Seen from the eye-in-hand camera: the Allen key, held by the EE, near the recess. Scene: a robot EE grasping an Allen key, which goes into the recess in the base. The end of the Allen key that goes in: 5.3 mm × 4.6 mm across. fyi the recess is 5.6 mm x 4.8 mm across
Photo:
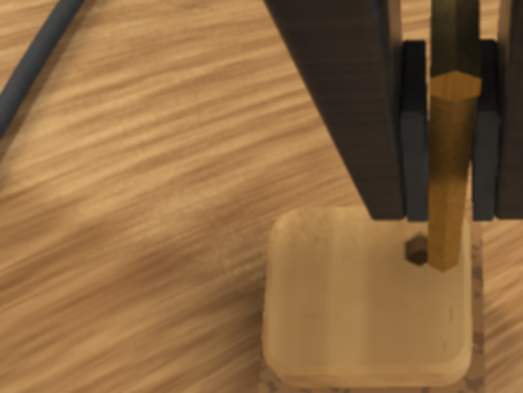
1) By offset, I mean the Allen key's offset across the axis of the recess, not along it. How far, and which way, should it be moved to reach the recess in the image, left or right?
3.4 mm left

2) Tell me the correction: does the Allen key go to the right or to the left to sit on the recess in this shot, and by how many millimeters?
To the left, 3.4 millimeters

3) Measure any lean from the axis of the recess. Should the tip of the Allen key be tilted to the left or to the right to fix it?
The tip should be tilted to the right.

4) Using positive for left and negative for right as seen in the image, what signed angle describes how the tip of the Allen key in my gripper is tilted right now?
2°

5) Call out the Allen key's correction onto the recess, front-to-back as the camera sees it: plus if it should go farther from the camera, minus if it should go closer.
+2.7 mm

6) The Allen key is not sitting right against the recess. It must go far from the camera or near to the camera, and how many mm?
Far from the camera, by 2.7 mm.

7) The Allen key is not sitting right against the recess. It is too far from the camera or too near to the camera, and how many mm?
Too near to the camera, by 2.7 mm.

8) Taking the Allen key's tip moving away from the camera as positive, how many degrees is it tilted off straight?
2°

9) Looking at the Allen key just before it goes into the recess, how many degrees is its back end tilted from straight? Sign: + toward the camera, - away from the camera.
+2°
